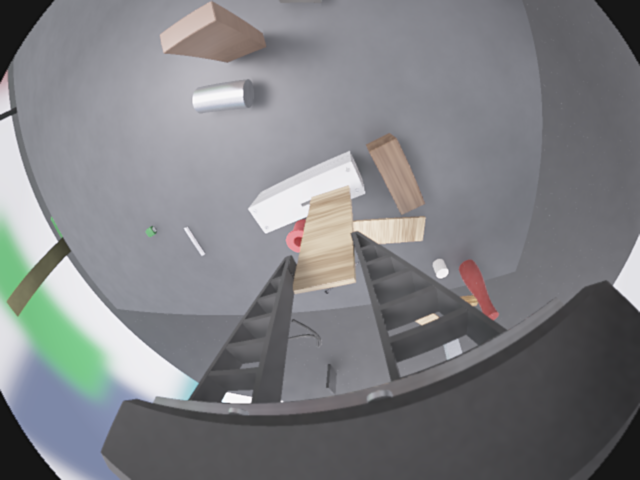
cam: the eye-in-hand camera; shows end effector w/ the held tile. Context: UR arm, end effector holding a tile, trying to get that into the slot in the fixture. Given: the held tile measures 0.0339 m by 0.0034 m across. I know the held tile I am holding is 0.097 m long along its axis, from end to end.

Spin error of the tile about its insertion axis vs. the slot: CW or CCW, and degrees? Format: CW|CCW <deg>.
CW 4

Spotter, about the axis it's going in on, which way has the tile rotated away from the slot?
Clockwise

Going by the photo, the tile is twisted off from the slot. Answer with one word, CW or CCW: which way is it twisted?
CW

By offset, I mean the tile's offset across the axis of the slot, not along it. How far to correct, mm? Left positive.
10.2 mm

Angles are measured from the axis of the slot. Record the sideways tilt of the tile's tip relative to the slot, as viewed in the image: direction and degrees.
Left, 2°

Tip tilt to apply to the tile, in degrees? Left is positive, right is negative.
-2°

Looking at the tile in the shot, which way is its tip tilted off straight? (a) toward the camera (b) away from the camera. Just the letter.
a

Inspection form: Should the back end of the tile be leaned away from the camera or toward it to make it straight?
The back end should be leaned 5° toward the camera.

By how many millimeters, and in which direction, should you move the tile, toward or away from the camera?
14.2 mm away from the camera

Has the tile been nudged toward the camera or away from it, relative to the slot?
Toward it
